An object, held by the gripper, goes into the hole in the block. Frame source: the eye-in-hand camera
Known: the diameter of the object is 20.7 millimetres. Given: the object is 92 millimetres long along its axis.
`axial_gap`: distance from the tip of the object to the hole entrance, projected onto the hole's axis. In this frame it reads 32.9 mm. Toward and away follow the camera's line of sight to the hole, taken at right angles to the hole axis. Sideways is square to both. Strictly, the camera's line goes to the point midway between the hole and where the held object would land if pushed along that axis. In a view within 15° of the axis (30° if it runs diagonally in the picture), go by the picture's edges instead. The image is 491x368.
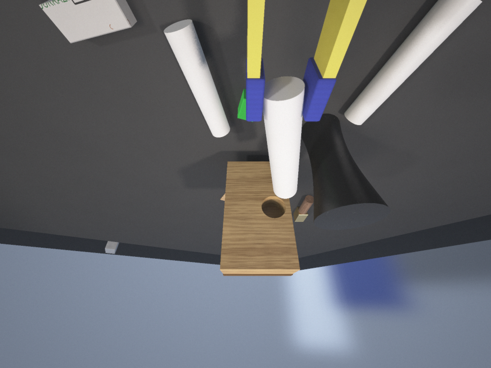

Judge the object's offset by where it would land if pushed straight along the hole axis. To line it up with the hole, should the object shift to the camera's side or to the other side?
the camera's side
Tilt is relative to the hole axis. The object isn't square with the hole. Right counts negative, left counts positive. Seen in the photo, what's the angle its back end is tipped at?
11°
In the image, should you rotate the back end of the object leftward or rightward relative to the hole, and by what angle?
Rightward, 11°
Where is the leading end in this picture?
(285, 188)
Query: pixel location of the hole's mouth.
(273, 206)
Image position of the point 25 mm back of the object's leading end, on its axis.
(284, 171)
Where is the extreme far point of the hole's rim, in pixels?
(276, 196)
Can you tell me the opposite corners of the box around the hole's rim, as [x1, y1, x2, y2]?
[261, 196, 285, 218]
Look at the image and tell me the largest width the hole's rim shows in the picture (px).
25 px
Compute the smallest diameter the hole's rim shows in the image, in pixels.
22 px
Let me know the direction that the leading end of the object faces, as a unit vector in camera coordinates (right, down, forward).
[0.20, 0.54, 0.82]
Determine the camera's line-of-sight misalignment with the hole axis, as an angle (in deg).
27°
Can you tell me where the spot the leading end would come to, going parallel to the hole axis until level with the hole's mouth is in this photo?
(279, 204)
